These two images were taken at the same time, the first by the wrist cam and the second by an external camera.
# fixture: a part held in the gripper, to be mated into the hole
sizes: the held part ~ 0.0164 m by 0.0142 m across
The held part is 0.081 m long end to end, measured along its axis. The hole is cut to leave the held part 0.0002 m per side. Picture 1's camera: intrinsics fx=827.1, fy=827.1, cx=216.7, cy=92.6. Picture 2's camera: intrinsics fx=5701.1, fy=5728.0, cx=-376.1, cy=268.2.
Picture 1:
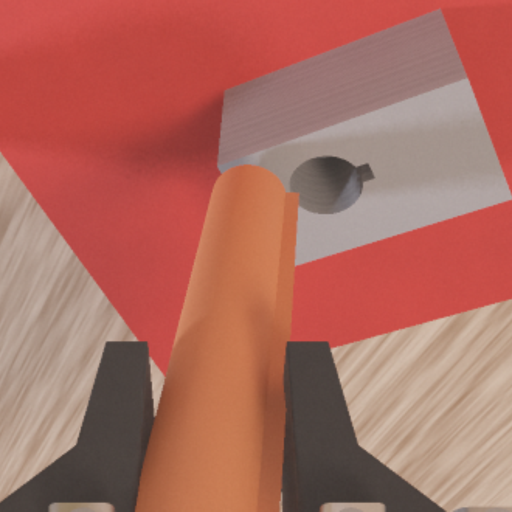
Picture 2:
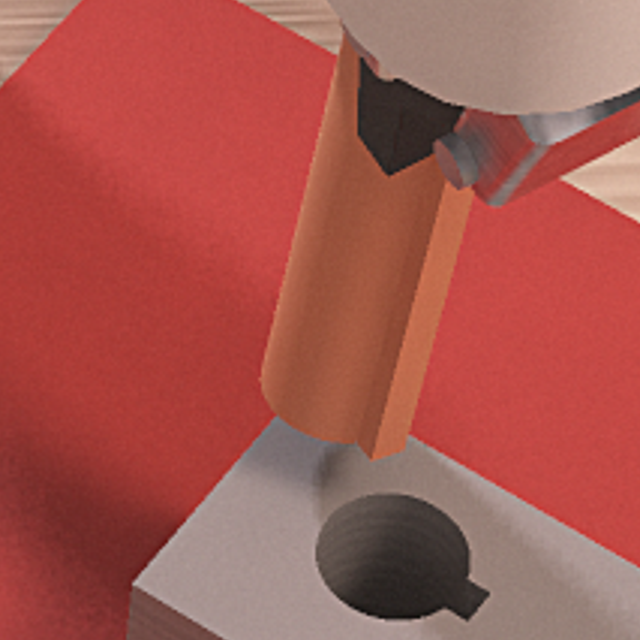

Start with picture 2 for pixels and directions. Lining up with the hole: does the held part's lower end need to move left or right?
right
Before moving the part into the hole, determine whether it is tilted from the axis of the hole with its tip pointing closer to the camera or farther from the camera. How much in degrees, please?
8° closer
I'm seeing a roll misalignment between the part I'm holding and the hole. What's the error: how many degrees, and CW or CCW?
26° CW
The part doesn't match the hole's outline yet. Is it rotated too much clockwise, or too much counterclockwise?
It's rotated too much clockwise.
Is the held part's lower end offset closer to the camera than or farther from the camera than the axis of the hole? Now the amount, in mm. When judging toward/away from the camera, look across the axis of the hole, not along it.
12.8 mm farther
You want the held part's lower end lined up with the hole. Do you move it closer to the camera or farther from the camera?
closer
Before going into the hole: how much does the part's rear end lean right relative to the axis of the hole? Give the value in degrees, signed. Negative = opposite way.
4
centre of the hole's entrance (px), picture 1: x=325, y=185
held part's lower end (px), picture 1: x=249, y=195
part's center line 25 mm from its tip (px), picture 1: x=236, y=272
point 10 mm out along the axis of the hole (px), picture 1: x=328, y=218
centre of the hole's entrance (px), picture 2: x=393, y=556
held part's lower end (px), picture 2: x=333, y=394
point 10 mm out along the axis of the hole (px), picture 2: x=403, y=493
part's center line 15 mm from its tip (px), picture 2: x=361, y=282
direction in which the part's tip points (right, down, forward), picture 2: [-0.09, 0.70, 0.71]
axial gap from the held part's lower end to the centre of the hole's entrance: 6.3 mm
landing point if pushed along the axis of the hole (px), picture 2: x=327, y=434
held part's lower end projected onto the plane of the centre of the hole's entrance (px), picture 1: x=250, y=175
